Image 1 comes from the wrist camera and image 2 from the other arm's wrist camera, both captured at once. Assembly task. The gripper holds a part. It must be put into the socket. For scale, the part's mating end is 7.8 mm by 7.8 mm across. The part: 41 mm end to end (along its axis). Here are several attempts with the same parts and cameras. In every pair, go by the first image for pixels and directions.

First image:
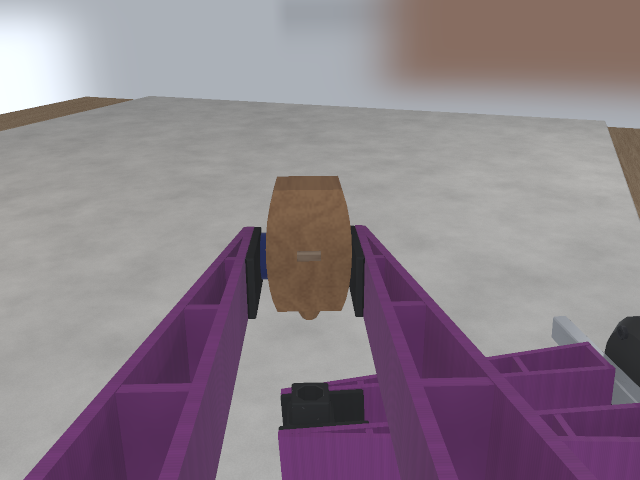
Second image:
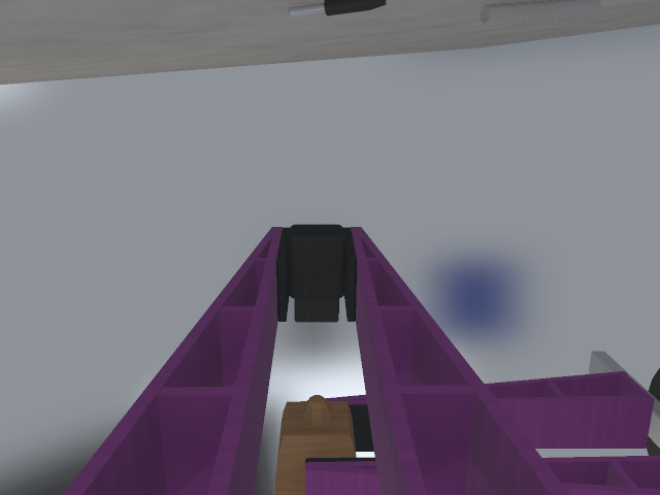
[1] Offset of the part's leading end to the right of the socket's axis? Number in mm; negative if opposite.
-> 0

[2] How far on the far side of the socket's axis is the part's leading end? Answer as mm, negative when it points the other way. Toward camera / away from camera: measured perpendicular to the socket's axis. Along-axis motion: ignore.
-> 0

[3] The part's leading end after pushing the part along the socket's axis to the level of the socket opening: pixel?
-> (310, 392)

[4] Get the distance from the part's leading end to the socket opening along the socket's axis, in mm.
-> 26 mm

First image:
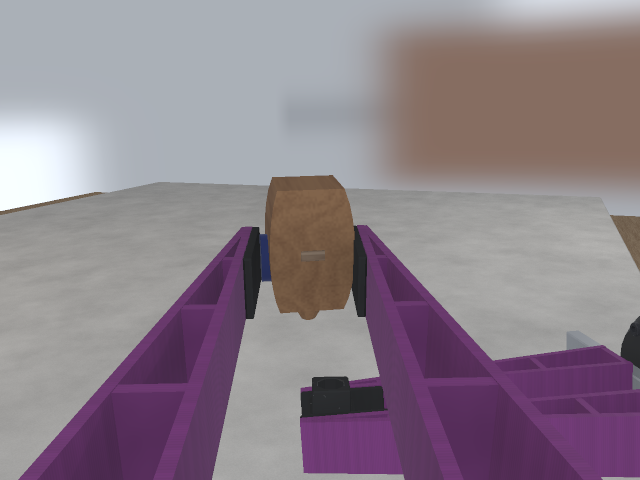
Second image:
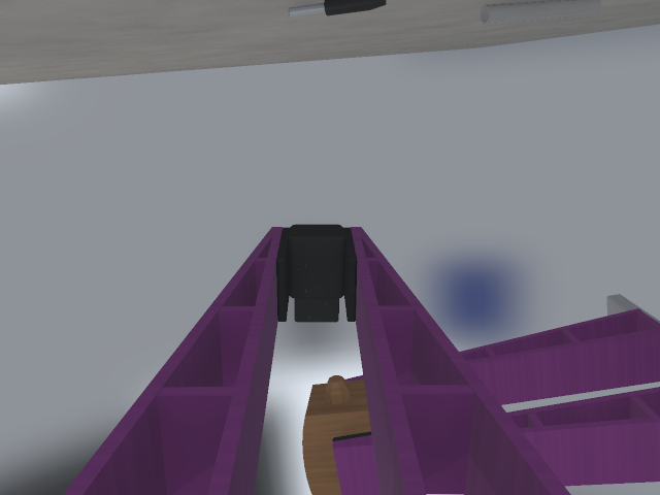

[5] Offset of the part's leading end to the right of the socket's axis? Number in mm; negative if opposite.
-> -7

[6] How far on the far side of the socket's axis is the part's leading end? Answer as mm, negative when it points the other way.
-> -6

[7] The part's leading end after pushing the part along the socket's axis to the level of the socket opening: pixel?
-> (309, 391)

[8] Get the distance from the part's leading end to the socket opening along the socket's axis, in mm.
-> 24 mm

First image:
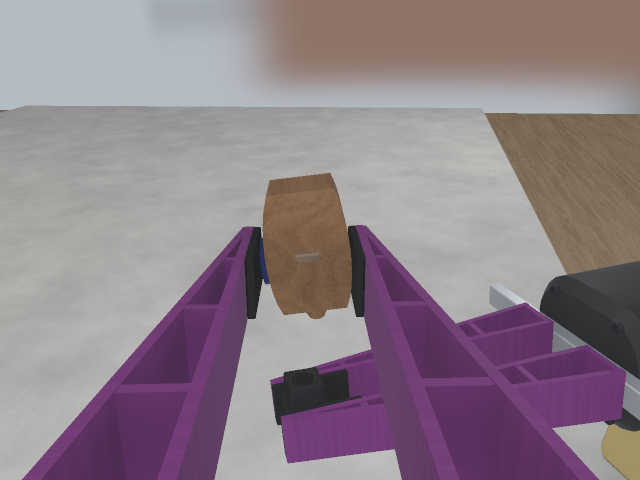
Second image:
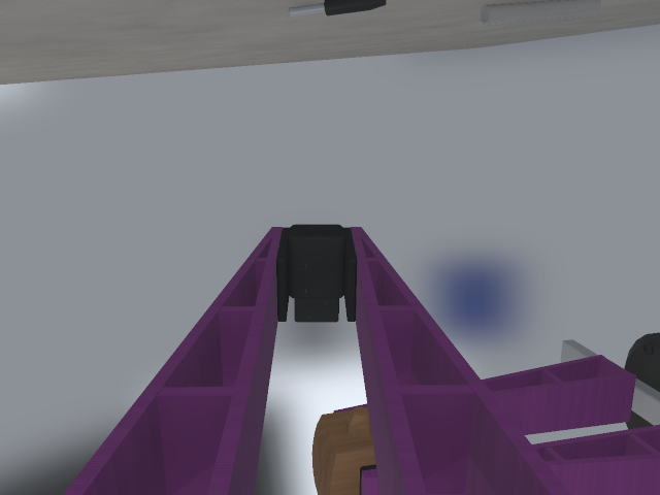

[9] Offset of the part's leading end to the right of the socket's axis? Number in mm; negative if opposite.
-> 5

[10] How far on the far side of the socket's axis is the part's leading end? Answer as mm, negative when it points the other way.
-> -12

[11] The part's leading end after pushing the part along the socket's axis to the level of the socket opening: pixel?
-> (320, 397)

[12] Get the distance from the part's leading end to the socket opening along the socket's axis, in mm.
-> 29 mm

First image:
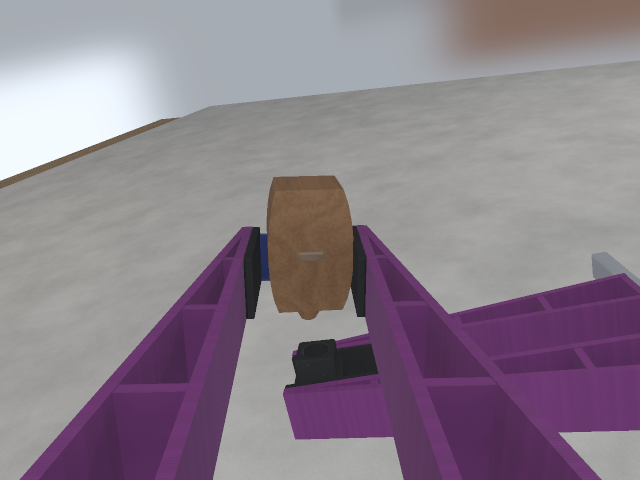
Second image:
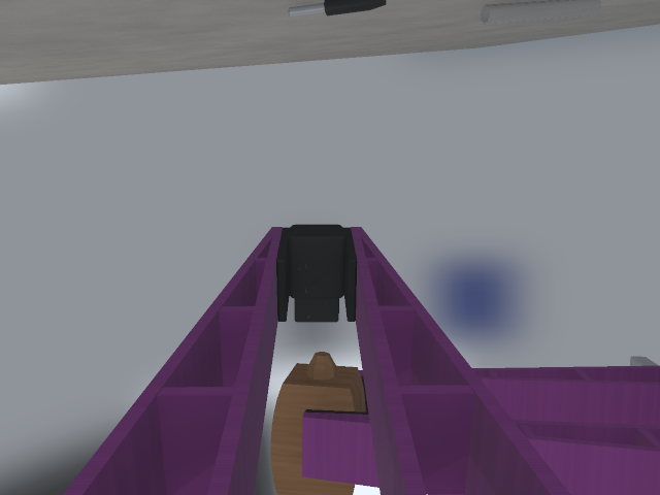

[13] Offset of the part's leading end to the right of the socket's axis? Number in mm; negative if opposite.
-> 0

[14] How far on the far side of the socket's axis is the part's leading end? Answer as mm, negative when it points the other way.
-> -1

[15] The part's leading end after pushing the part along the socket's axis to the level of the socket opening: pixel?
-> (314, 351)

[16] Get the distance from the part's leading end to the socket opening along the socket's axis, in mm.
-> 12 mm
